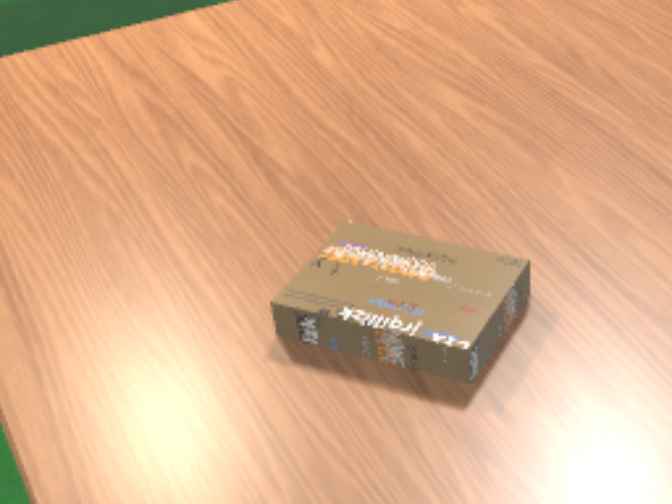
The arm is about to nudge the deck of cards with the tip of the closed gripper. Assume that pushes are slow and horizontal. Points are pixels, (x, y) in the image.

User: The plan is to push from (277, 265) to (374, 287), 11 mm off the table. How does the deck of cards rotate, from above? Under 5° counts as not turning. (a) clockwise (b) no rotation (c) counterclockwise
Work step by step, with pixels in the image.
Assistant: In the image, it goes mostly right.
The center of mass is at (404, 297). Projected to the push's height, it's at (403, 293).
The push's line passes through the center of mass.
Pushing right, through the center of mass, slides it with almost no turn.
Answer: b
